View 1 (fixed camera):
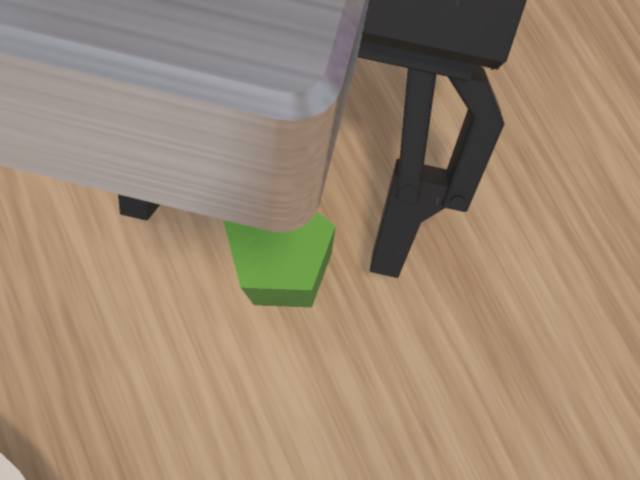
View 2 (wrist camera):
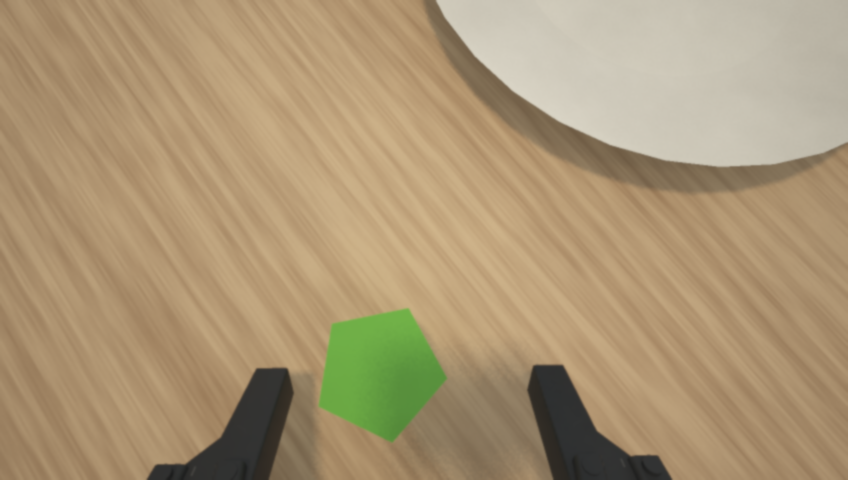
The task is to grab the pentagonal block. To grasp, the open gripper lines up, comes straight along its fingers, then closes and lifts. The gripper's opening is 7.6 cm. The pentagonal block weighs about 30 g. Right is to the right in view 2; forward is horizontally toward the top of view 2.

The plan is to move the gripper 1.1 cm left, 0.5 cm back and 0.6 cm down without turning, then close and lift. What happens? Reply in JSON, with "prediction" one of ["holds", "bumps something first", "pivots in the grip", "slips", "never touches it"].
{"prediction": "holds"}

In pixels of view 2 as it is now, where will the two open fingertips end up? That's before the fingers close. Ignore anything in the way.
(263, 394) and (493, 391)

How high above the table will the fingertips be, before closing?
1.4 cm

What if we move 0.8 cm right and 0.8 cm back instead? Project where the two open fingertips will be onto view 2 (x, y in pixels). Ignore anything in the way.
(314, 408) and (555, 404)
